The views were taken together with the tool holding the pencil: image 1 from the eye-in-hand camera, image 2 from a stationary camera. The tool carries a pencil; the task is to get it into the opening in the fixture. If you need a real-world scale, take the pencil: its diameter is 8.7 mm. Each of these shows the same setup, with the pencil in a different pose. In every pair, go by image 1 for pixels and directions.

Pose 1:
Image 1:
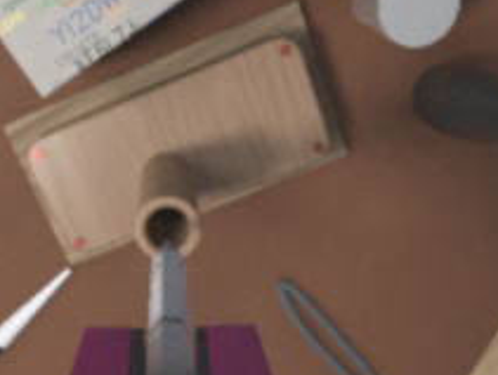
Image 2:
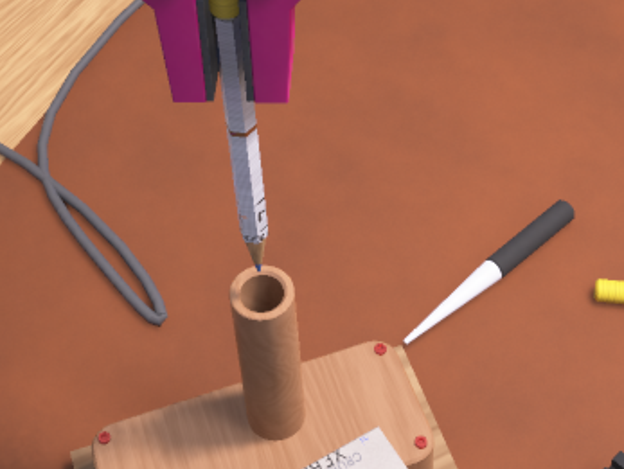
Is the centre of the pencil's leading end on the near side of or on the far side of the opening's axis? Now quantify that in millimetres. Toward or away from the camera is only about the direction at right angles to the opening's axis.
0 mm

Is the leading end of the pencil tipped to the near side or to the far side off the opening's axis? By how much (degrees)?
0°

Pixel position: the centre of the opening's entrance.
(168, 229)

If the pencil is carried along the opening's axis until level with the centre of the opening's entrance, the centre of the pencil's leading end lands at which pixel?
(168, 229)

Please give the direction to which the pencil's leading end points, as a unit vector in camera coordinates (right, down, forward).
[-0.03, -0.38, 0.93]

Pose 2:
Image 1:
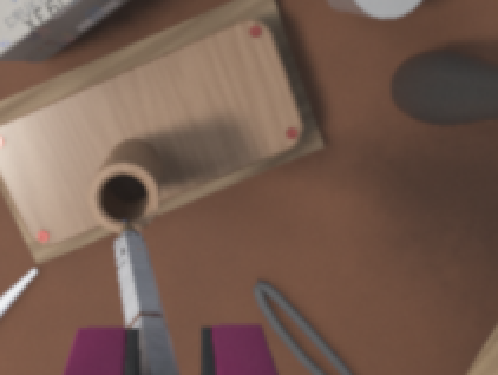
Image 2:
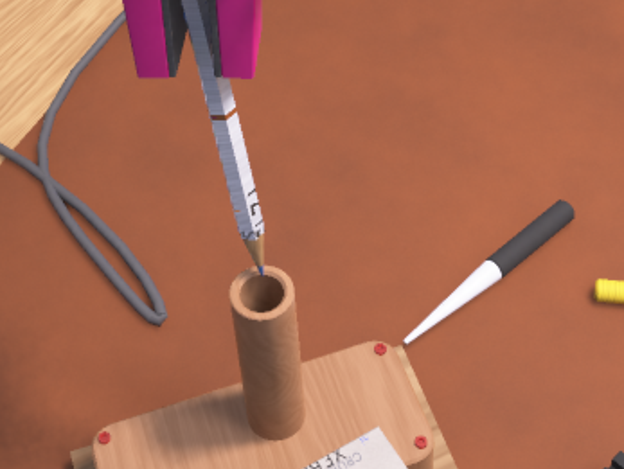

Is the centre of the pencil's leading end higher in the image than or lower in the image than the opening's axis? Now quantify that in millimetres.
6 mm lower

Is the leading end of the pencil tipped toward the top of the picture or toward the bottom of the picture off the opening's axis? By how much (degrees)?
8° up

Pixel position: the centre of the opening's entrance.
(124, 198)

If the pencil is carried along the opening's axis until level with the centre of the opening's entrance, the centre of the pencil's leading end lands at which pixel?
(125, 220)

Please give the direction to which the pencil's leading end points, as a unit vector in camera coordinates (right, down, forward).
[-0.14, -0.44, 0.89]
